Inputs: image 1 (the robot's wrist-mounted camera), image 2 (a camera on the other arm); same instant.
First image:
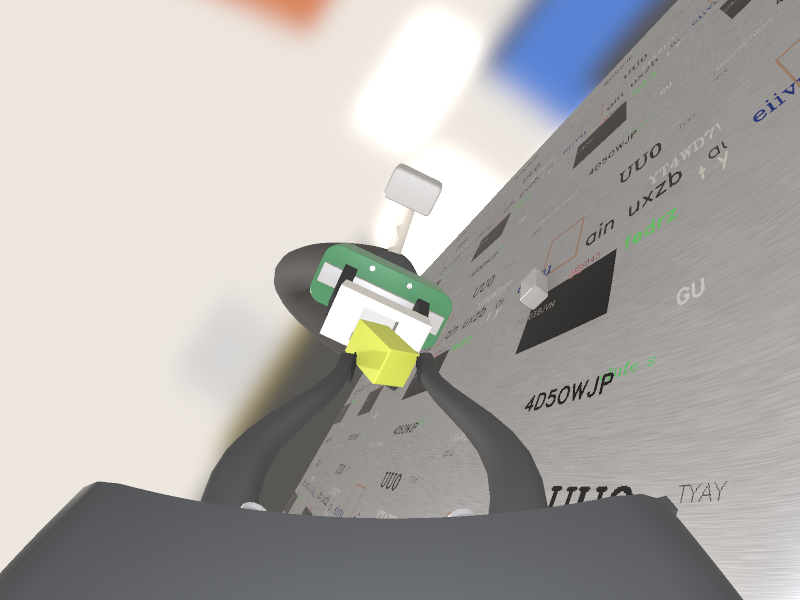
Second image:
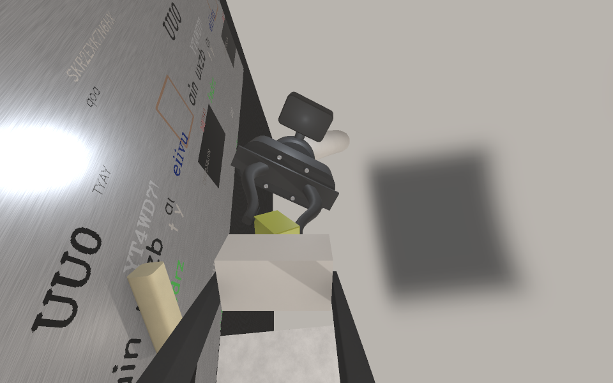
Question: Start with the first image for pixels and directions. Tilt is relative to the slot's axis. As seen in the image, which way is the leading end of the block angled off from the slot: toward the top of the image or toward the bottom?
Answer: top
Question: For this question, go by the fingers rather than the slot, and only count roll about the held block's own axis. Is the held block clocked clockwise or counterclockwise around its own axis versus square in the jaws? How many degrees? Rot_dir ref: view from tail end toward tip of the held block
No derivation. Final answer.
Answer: 31° clockwise
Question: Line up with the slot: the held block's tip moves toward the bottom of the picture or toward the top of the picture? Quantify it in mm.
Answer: 0.8 mm down
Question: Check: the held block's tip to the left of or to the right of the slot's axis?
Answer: left
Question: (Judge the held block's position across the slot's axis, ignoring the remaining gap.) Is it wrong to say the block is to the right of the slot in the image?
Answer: Yes
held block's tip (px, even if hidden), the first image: (366, 337)
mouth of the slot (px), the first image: (373, 331)
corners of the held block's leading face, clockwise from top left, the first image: (359, 319), (386, 326), (372, 354), (345, 349)
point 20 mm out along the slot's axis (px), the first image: (371, 341)
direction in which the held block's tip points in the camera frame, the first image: [-0.53, -0.40, 0.75]
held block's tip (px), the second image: (288, 243)
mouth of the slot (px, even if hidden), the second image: (281, 257)
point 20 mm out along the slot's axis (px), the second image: (284, 238)
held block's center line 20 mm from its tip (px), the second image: (273, 230)
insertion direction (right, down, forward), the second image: [0.00, 0.37, -0.93]
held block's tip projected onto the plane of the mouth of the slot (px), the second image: (286, 258)
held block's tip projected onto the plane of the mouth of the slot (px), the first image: (368, 329)
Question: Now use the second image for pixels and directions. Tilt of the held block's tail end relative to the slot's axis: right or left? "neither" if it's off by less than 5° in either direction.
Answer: left
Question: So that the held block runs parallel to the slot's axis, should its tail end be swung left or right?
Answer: right
